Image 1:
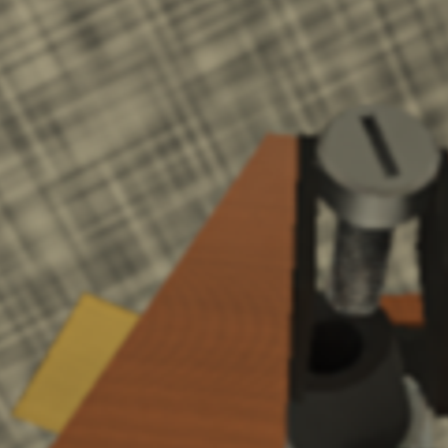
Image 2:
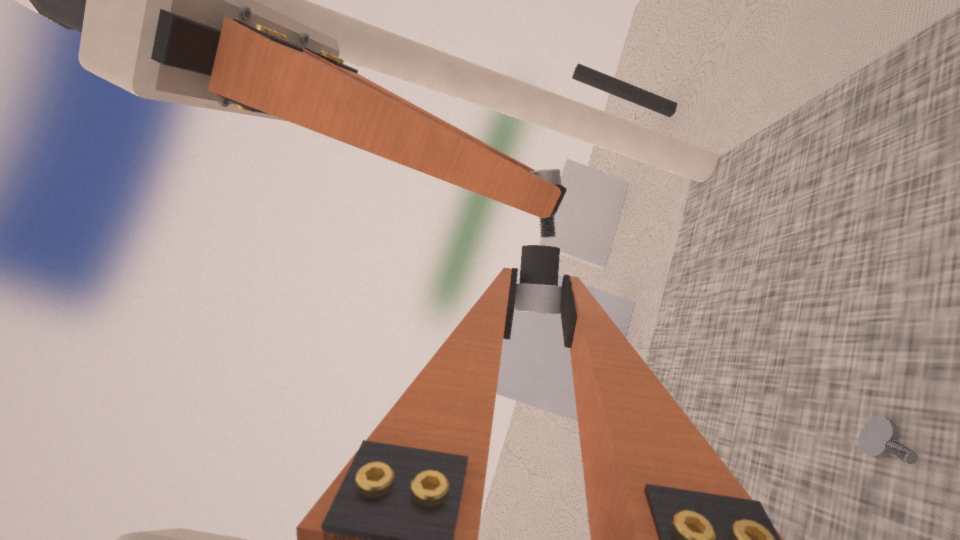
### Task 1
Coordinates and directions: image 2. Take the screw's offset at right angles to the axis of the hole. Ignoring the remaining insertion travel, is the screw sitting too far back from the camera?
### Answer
No.
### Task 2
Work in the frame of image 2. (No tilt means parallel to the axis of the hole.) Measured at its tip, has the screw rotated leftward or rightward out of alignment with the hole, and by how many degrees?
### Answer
Rightward, 7°
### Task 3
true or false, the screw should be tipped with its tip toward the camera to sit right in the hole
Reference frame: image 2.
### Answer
true
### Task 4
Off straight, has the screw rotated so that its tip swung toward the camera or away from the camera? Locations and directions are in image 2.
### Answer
Away from the camera
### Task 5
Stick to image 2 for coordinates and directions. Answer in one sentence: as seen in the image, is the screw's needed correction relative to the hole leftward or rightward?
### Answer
Its needed correction is leftward.
